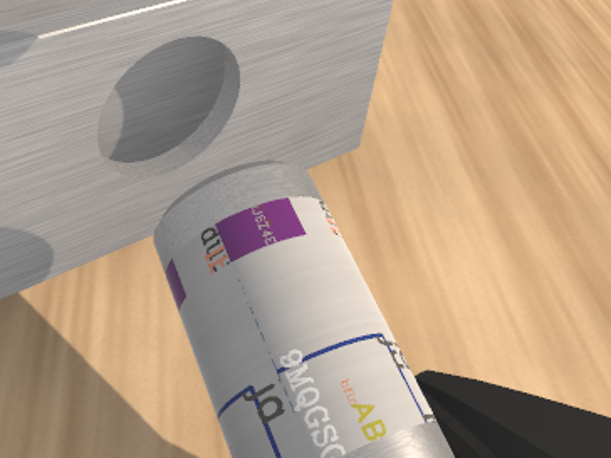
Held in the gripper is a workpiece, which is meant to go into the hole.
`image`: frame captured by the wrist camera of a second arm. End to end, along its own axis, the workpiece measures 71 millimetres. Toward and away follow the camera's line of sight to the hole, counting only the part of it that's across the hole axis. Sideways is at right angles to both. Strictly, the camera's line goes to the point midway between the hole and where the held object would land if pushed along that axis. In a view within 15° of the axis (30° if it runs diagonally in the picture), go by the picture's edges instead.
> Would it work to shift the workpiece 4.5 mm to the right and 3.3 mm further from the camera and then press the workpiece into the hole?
No. Swing the workpiece's back end 18 deg to the right and 9 deg nearer to the camera, pivoting on its leading end. Then make that move, and slide it straight in.
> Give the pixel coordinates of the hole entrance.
x=172, y=109
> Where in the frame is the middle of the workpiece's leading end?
x=229, y=202
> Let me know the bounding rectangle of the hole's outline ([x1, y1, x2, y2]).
[97, 36, 240, 178]
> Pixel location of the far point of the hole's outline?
x=207, y=147
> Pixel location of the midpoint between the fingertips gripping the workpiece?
x=326, y=437
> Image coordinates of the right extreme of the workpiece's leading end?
x=294, y=168
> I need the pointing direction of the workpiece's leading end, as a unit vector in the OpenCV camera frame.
[-0.36, -0.75, 0.55]
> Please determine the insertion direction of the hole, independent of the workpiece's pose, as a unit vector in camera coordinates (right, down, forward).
[-0.56, -0.49, 0.67]
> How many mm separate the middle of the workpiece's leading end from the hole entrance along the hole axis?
29.2 mm
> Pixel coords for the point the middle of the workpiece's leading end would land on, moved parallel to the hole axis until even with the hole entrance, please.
x=149, y=117
